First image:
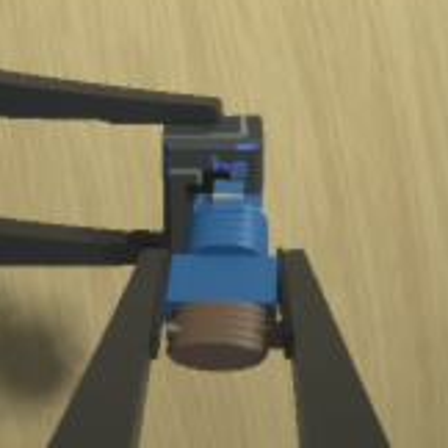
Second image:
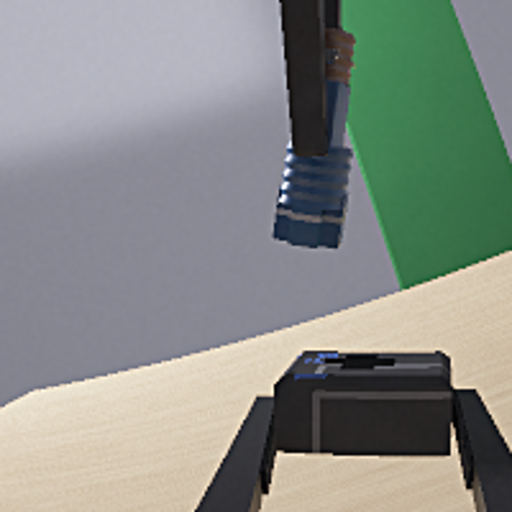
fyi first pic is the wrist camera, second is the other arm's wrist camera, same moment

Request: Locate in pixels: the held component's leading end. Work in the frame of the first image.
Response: [229, 204]
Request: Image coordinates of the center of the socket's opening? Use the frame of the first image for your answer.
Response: [215, 196]
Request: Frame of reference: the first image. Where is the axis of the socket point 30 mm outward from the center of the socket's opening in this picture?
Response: [213, 262]
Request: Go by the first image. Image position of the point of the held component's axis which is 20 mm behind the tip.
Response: [224, 267]
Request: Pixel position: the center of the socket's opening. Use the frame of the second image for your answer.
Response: [359, 361]
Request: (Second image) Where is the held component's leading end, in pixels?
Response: [307, 242]
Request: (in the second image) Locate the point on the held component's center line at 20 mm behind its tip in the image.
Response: [320, 147]
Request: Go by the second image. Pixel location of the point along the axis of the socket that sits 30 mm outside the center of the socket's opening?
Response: [359, 216]
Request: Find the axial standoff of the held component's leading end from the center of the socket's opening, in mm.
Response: 24.4
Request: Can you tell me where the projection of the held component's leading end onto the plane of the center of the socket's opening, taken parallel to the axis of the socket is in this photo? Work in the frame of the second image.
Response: [307, 357]
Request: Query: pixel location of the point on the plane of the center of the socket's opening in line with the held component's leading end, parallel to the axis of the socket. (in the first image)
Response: [229, 155]
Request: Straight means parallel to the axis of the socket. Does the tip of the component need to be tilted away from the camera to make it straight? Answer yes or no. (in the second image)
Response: no
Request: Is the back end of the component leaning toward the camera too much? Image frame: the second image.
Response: Yes
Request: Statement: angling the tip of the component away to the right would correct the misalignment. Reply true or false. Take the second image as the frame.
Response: true
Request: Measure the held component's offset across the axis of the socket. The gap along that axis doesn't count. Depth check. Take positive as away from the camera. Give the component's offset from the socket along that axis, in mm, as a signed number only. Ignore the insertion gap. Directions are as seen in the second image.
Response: +4.6
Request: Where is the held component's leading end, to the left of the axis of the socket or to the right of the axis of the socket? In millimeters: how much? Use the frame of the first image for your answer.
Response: 3.1 mm right
